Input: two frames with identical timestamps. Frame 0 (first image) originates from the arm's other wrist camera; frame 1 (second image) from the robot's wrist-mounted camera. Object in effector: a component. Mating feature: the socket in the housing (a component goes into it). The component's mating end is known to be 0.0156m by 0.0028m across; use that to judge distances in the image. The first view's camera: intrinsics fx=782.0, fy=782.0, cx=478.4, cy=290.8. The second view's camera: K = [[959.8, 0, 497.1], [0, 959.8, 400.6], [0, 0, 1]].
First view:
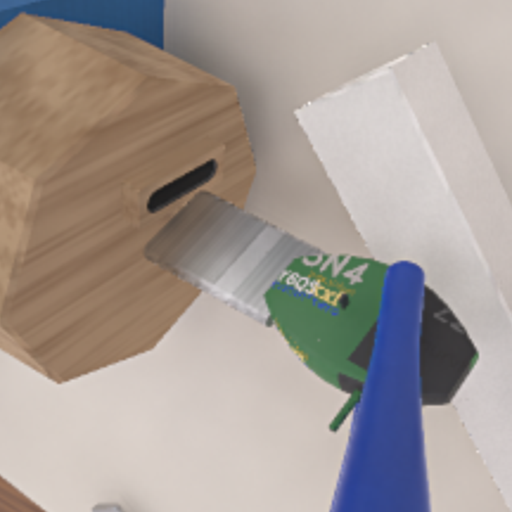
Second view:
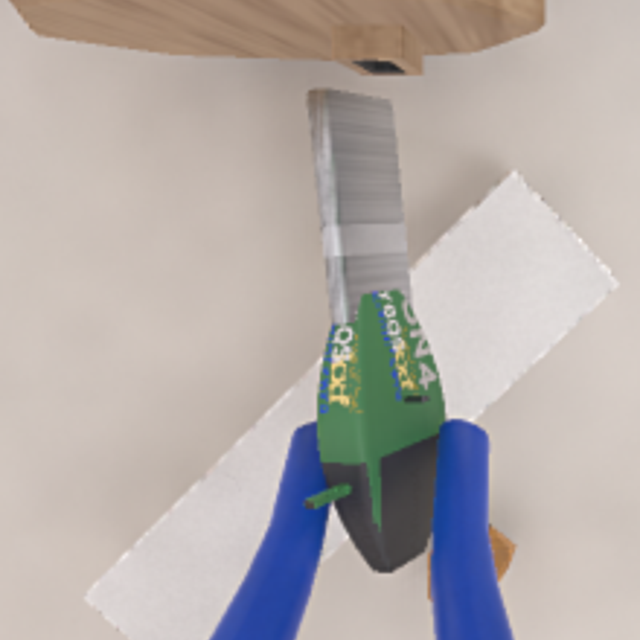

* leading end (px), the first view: [174, 223]
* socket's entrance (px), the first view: [183, 185]
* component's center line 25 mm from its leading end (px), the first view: [293, 286]
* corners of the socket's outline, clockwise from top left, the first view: [149, 195], [215, 158], [214, 176], [149, 214]
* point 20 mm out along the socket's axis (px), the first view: [280, 236]
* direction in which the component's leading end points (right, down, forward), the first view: [-0.86, -0.43, 0.28]
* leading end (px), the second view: [351, 96]
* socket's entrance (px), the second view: [381, 67]
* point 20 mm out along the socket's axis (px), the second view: [386, 233]
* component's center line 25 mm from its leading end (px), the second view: [373, 310]
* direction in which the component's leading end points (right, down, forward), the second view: [-0.08, -0.98, -0.16]
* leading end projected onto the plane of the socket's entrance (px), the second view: [349, 62]
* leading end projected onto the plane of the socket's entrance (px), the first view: [157, 213]
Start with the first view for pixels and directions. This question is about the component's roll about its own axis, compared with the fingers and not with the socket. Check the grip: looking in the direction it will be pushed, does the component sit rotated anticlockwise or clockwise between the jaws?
It sits rotated anticlockwise between the jaws.
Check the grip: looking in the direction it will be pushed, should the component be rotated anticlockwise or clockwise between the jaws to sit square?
It should be rotated clockwise between the jaws.
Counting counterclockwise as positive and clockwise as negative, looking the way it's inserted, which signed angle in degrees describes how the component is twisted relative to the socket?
24°
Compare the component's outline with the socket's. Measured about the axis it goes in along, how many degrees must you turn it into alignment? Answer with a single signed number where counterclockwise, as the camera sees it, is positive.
-24 degrees
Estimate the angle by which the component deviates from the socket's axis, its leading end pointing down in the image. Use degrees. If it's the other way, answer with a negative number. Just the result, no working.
0
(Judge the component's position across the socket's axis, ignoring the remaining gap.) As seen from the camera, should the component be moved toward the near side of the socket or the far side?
far
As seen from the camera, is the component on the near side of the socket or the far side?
near
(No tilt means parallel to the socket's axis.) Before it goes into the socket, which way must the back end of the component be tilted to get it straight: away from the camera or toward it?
The back end must be tilted 7° away from the camera.
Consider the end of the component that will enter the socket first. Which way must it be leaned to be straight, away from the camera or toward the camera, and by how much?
Toward the camera, 7°
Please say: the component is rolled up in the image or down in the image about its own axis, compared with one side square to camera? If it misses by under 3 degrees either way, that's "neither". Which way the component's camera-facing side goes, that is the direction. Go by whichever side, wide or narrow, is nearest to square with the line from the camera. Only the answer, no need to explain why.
up
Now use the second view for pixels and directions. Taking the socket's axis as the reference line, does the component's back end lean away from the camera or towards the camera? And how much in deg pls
5 degrees towards
